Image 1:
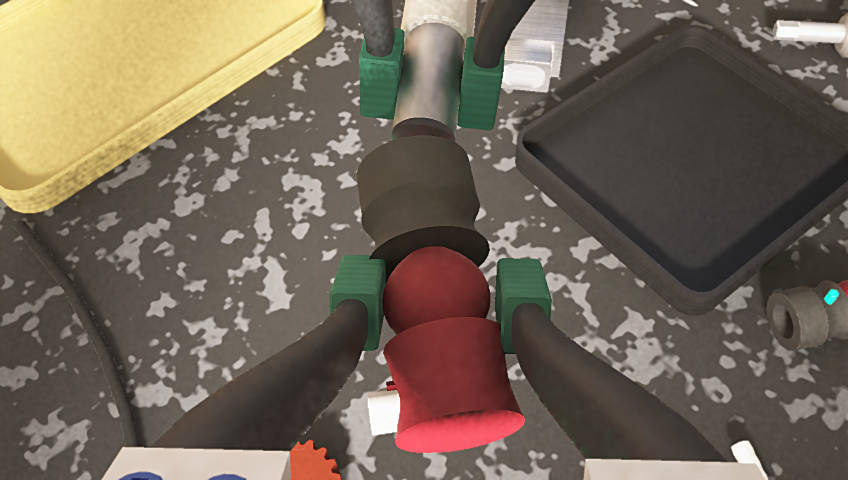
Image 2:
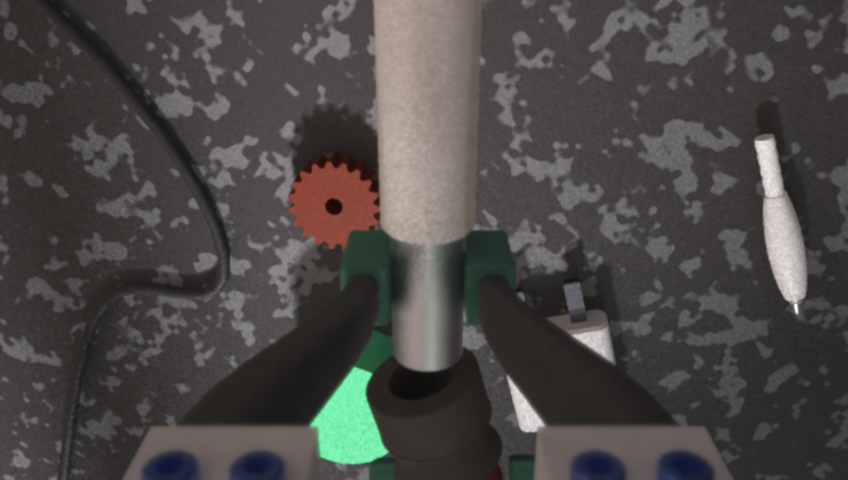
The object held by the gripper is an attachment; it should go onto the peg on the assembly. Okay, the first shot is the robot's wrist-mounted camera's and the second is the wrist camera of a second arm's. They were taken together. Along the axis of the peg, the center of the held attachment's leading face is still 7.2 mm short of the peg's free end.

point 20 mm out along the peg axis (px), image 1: (412, 221)
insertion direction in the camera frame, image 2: [0.00, -0.89, -0.46]
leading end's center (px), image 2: (421, 376)
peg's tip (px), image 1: (423, 138)

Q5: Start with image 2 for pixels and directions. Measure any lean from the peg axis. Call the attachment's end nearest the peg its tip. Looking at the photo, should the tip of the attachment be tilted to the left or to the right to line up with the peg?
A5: To the right.

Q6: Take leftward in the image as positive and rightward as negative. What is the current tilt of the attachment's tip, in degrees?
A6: 15°
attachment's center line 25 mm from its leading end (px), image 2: (452, 470)
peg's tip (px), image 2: (427, 349)
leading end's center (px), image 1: (412, 169)
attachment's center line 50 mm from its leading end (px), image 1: (456, 411)
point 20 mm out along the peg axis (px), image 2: (427, 432)

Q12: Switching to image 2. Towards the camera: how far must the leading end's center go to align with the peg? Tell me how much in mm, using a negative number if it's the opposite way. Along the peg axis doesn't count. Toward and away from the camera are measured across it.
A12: 1.2
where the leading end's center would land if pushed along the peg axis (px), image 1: (416, 141)
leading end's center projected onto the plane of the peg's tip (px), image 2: (421, 346)
